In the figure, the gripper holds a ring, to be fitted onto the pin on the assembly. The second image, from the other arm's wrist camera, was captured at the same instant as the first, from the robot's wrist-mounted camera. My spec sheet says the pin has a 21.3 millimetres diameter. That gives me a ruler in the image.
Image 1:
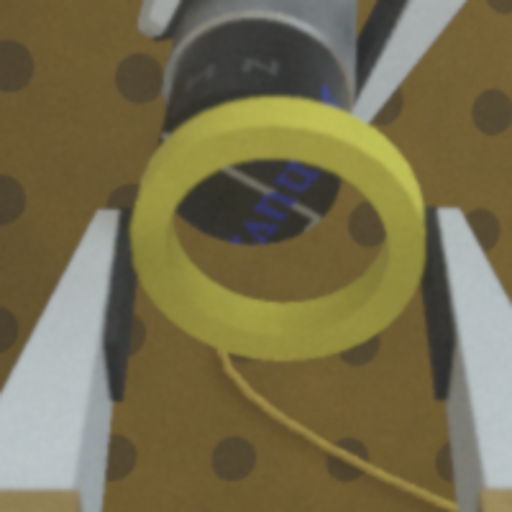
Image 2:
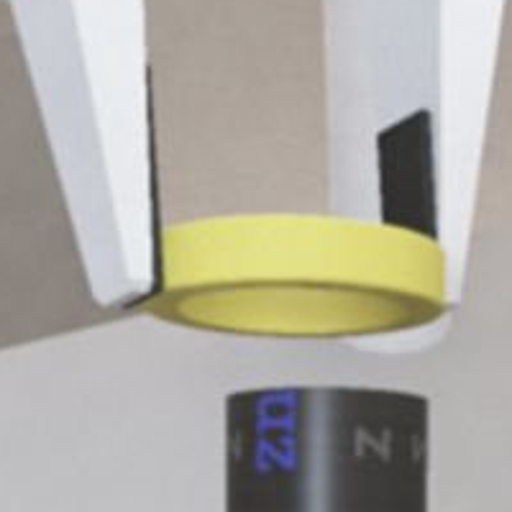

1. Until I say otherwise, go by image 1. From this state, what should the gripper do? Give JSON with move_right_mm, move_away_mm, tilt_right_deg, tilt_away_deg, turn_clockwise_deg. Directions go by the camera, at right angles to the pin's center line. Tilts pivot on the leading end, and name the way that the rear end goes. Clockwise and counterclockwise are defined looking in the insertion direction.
{"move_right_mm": -4.0, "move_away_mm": 0.0, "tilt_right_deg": 0, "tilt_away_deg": 0, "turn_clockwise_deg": 0}
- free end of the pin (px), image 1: x=248, y=170
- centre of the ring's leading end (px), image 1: x=279, y=219
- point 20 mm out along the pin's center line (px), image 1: x=234, y=281
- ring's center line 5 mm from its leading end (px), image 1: x=277, y=247
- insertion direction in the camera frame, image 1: [0.06, -0.65, 0.76]
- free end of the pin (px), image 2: x=327, y=400
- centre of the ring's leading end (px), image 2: x=292, y=312
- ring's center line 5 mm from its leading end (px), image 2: x=293, y=262
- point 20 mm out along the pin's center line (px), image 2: x=329, y=203
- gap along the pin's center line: 8.6 mm
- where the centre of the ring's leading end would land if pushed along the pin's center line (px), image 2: x=292, y=397
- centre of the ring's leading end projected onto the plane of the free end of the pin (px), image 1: x=284, y=174

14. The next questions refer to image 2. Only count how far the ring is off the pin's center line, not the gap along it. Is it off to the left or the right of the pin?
left

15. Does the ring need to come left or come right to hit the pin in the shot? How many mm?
Right, 3.7 mm
